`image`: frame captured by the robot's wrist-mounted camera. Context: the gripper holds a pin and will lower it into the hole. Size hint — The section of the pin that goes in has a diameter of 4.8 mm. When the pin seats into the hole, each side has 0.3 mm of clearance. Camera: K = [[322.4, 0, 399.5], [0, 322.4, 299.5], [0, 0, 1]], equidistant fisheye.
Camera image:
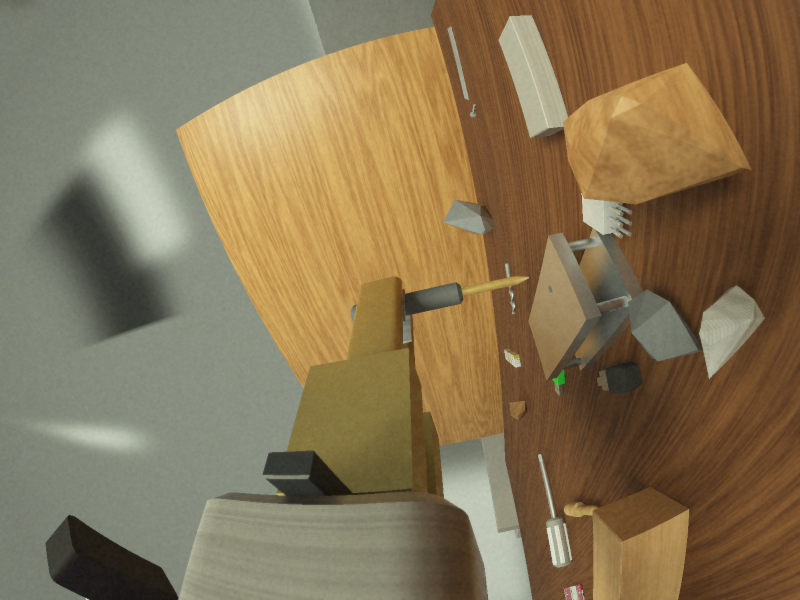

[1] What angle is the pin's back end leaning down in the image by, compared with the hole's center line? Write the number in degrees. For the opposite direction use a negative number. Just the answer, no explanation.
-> 0
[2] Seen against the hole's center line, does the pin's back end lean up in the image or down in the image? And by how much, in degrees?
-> 0°
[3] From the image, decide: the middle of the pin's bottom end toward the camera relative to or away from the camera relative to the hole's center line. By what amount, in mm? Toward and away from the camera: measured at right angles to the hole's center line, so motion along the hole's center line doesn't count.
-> 2.3 mm away
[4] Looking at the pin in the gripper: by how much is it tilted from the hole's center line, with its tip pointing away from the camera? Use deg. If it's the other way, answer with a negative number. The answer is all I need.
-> -3
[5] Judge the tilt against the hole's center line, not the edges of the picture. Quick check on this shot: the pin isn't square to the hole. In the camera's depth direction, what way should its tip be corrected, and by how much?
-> Away from the camera, 3°
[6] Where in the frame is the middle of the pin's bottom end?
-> [528, 277]
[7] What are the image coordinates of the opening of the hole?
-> [550, 289]
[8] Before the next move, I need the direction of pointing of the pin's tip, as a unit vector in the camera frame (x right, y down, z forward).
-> [0.96, -0.21, -0.20]
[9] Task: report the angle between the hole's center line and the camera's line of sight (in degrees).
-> 72
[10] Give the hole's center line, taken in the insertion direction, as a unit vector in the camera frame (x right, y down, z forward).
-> [0.97, -0.22, -0.14]
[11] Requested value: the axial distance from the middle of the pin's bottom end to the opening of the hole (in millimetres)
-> 9.8
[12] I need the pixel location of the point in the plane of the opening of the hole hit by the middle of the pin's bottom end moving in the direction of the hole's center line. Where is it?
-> [545, 273]
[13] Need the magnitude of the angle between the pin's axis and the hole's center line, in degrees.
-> 3
